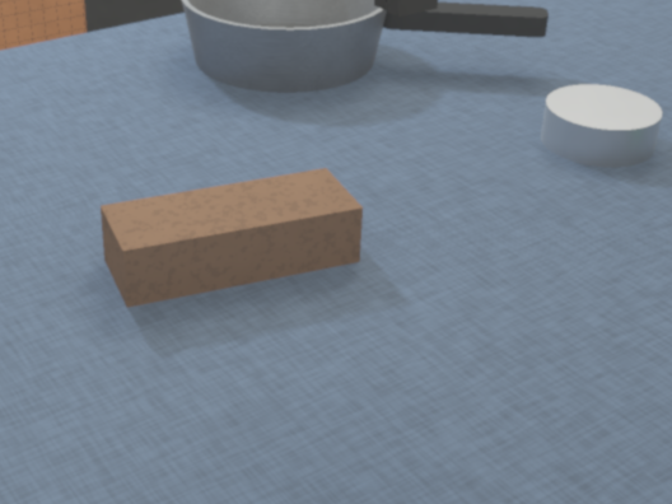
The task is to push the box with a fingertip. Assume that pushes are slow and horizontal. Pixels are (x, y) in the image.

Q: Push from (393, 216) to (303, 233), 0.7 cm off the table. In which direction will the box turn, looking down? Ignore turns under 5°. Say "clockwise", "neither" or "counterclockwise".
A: neither
